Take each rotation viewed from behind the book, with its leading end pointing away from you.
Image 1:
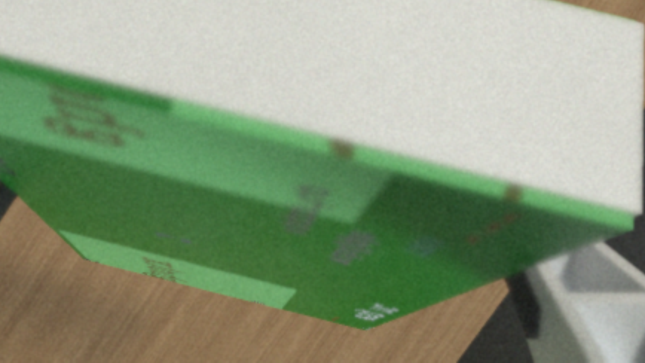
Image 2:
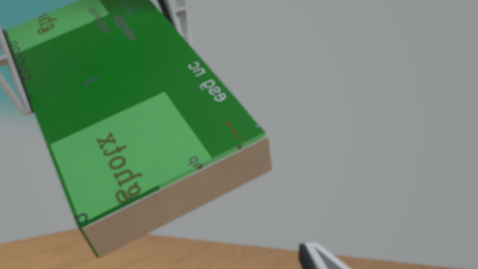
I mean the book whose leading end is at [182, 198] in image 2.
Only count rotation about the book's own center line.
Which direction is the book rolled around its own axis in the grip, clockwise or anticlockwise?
Clockwise
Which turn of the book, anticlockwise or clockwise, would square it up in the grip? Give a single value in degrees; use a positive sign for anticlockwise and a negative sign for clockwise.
13
